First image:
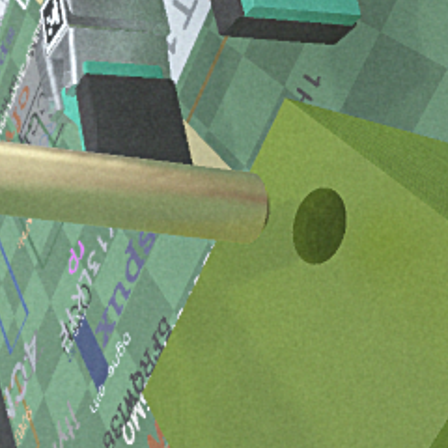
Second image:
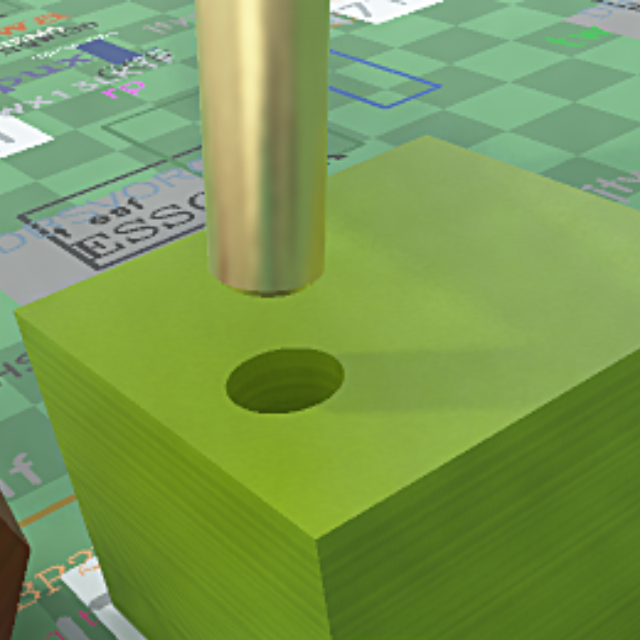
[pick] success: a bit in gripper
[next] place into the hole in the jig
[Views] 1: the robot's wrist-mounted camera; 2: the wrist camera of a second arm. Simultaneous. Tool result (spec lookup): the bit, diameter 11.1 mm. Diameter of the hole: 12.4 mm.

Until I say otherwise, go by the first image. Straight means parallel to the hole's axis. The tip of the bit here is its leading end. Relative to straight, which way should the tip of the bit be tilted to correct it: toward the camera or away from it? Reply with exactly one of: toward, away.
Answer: away
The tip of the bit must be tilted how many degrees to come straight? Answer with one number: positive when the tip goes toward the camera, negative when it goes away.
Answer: -5°
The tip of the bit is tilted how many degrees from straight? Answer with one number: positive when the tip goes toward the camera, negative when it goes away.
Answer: +5°
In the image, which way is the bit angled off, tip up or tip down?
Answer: Tip up
